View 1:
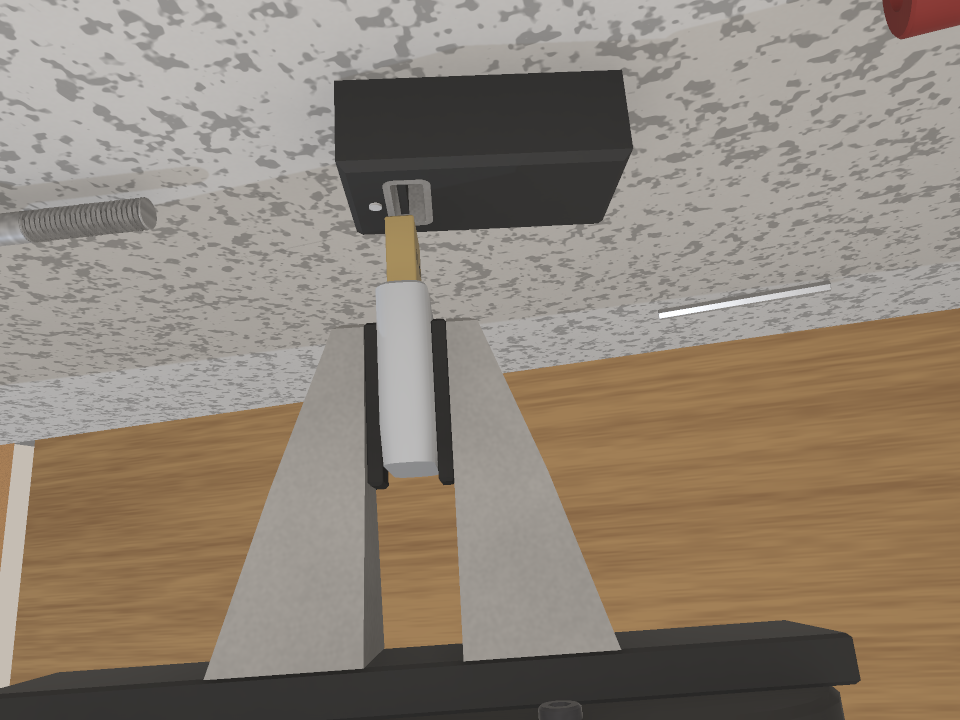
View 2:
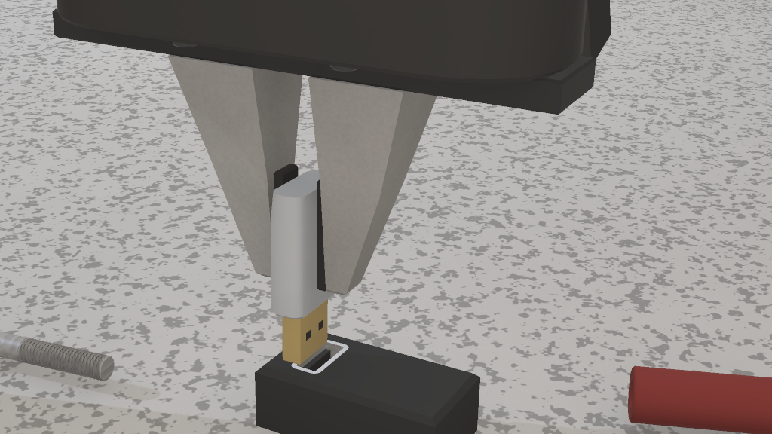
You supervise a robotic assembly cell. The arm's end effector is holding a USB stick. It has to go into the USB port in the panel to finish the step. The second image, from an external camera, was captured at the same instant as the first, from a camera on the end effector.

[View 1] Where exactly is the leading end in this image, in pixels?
(402, 232)
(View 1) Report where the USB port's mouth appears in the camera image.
(408, 204)
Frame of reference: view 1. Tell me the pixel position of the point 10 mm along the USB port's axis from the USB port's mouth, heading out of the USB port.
(411, 262)
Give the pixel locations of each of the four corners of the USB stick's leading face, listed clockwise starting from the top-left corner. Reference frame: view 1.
(384, 215), (413, 213), (419, 247), (393, 249)
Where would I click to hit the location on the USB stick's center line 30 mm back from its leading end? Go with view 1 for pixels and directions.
(410, 412)
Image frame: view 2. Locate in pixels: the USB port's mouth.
(320, 356)
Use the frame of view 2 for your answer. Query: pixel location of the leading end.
(305, 351)
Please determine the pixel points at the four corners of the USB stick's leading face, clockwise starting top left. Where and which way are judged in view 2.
(281, 360), (310, 337), (327, 342), (300, 365)
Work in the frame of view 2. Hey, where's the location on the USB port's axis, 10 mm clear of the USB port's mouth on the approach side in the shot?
(320, 315)
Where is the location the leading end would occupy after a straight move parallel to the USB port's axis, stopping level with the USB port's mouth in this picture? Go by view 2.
(305, 362)
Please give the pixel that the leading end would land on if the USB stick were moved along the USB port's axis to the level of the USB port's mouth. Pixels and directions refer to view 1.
(402, 216)
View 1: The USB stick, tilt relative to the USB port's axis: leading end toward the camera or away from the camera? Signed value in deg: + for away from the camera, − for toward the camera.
0.6
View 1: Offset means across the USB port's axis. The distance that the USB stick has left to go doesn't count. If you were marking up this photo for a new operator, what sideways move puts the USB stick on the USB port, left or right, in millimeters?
Right, 1.2 mm
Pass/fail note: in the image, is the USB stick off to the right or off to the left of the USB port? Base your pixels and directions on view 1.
Off to the left
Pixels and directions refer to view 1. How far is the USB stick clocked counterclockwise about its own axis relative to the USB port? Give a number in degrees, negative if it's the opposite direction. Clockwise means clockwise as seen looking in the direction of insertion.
1.6
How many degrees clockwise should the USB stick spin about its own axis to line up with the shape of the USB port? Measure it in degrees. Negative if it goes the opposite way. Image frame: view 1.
1.6
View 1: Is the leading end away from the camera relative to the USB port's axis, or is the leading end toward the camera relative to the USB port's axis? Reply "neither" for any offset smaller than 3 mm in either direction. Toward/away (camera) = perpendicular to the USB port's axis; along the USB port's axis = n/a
away
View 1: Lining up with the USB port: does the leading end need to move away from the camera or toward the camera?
toward
